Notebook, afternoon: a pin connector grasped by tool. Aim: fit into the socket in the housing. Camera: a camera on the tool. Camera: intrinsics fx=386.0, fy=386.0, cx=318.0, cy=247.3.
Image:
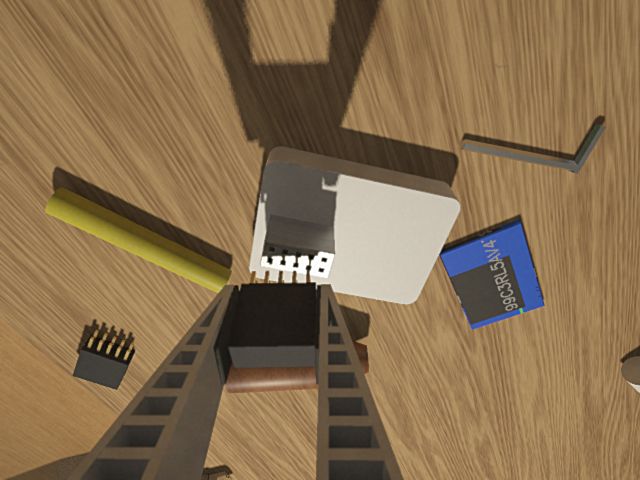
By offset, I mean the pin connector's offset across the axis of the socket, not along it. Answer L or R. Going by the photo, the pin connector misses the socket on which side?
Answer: L

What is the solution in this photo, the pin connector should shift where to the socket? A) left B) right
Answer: B

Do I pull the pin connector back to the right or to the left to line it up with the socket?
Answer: right

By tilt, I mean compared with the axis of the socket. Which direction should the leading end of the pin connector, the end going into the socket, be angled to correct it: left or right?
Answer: right

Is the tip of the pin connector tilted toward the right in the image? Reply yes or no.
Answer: no

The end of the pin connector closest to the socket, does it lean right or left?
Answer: It leans left.

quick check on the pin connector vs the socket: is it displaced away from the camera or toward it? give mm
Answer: away from the camera, 4.4 mm

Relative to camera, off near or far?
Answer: Far

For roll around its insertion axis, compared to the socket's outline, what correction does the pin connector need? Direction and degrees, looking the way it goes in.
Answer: Clockwise 14°

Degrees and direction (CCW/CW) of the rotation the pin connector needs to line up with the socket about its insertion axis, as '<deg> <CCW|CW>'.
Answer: 14 CW

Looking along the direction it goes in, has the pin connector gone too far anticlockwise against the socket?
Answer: Yes

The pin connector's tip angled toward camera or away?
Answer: toward

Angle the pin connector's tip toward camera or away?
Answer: away
